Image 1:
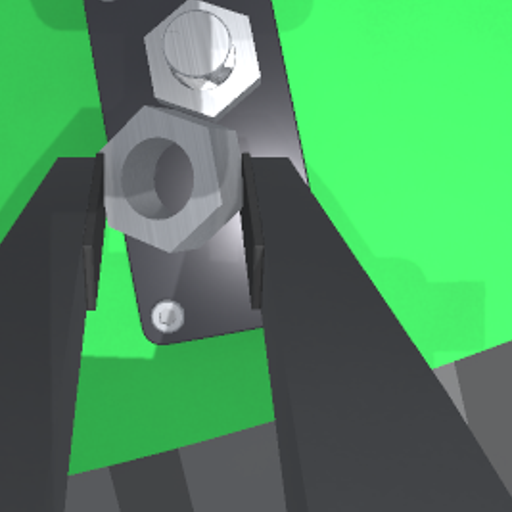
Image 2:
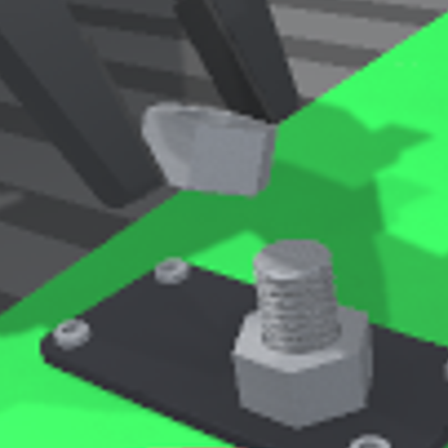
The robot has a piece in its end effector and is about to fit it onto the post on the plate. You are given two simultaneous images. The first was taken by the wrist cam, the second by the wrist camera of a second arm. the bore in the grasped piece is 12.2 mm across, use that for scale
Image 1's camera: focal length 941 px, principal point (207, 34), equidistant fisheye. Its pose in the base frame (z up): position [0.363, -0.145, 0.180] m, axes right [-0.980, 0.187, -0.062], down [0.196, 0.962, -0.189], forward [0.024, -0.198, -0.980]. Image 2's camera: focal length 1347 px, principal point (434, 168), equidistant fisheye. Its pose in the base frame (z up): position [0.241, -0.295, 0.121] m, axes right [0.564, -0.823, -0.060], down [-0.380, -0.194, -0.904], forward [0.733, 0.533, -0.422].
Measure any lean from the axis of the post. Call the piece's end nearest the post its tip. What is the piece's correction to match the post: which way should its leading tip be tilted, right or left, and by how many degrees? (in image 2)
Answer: Right, 17 degrees
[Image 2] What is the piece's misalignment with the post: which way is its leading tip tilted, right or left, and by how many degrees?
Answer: Left, 17 degrees
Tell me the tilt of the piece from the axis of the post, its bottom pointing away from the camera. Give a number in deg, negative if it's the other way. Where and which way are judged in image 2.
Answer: -15
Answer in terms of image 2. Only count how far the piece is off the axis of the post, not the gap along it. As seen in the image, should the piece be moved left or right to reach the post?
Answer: Right
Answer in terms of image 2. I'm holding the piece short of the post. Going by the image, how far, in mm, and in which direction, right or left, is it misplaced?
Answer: 11.9 mm, left
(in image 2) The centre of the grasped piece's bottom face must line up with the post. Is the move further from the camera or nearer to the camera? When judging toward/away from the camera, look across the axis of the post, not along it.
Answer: Nearer
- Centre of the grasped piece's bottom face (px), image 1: (188, 178)
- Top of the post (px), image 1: (196, 43)
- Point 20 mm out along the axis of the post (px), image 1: (186, 18)
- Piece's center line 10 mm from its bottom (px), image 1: (157, 178)
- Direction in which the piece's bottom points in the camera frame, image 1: [0.43, 0.13, 0.89]
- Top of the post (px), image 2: (291, 256)
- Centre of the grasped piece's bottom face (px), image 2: (203, 180)
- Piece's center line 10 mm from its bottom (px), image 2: (213, 118)
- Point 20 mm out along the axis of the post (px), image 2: (276, 131)
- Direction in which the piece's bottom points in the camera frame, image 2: [-0.18, 0.97, 0.13]
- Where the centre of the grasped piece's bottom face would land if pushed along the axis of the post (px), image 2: (207, 210)
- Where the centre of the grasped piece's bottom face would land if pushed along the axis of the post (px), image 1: (190, 179)
